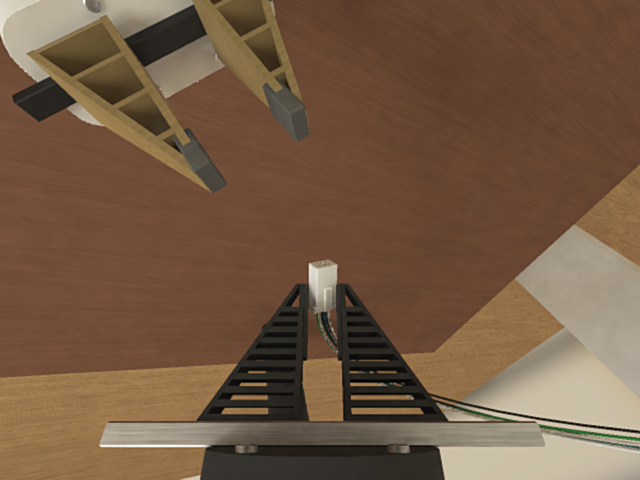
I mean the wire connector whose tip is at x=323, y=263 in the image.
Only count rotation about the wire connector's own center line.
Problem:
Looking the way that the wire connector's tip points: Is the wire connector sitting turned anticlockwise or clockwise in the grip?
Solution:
Clockwise
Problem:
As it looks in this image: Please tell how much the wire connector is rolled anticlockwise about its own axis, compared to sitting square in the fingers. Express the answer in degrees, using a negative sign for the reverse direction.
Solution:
30.8
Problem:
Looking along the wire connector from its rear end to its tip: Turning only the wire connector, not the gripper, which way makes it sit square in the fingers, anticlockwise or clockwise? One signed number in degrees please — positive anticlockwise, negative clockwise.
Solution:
30.8
